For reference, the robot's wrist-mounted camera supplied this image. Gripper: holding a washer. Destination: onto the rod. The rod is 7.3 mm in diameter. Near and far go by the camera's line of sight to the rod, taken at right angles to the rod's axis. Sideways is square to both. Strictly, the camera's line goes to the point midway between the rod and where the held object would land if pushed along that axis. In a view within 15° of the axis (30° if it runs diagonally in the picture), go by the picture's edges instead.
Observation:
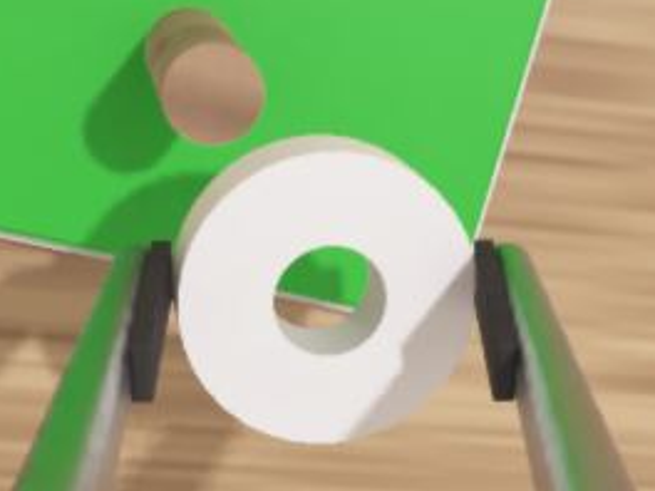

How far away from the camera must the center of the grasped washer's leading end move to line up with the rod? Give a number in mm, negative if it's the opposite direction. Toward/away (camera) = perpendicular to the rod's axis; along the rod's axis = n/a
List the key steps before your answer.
Leading end at [314, 276], rod at [213, 95]
Gap along the axis ≈ 4.5 mm
Pushed straight on, it lands at [305, 258]
Its miss has a component of 187.3 px further from the camera
Scale that way ≈ 13.54 px/mm
Offset = 187.3 / 13.54 = 13.8 mm
=> -13.8
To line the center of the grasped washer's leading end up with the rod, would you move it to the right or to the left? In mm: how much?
0.1 mm left
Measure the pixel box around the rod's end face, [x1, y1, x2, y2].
[161, 43, 264, 145]
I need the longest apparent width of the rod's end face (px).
103
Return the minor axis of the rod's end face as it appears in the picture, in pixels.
102
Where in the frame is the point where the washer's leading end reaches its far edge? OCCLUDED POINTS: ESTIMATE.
[379, 391]
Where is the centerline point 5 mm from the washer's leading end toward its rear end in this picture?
[327, 296]
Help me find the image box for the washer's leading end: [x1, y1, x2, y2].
[171, 135, 453, 410]
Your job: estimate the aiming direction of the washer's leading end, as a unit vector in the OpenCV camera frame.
[-0.17, -0.28, 0.95]
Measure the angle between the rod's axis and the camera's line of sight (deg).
12
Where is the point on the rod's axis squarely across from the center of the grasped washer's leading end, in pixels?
[219, 106]
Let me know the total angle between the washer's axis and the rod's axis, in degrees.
1
